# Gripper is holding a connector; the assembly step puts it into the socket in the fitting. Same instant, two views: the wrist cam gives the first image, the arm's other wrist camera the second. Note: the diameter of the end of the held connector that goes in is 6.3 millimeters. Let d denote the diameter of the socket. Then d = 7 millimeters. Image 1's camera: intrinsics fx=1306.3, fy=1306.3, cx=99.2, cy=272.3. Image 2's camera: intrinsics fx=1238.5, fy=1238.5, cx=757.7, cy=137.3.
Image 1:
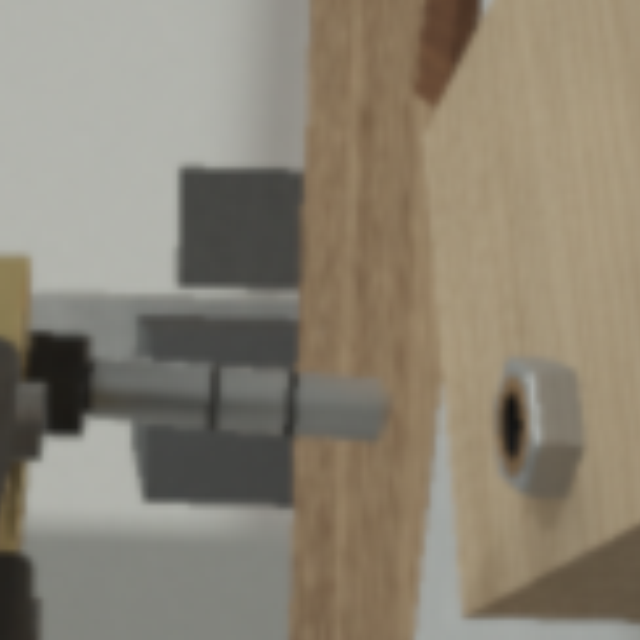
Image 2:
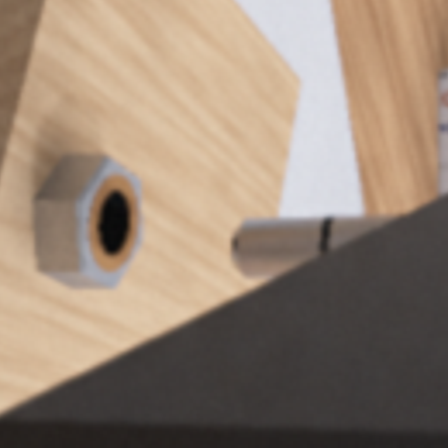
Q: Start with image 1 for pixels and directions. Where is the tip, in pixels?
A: (387, 411)
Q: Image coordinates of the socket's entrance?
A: (512, 425)
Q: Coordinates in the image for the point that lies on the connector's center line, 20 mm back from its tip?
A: (184, 394)
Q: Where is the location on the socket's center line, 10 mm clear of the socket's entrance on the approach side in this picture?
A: (412, 422)
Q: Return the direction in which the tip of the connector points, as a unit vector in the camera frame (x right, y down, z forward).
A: [0.99, 0.07, -0.10]
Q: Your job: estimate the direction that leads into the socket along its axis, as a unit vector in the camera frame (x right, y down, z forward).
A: [1.00, 0.03, 0.01]
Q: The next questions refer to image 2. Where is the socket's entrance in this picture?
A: (114, 222)
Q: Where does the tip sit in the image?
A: (237, 248)
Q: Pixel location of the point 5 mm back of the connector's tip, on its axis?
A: (287, 247)
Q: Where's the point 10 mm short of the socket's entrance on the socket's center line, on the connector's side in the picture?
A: (210, 225)
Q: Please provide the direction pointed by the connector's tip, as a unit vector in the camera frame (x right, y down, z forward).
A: [-0.99, 0.02, -0.11]
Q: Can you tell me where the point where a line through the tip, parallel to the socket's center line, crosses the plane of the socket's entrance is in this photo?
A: (111, 245)
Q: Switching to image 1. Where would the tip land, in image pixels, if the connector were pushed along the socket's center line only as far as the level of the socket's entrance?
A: (519, 415)
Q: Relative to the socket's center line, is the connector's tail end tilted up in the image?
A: Yes
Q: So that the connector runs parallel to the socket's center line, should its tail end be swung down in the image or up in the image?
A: Down
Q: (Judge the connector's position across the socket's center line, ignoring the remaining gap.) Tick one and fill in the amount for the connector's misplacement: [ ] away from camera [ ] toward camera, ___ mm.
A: Toward camera, 2 mm
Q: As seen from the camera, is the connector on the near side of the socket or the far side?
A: near
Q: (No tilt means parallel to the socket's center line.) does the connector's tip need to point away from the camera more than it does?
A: yes
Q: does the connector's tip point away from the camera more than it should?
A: no
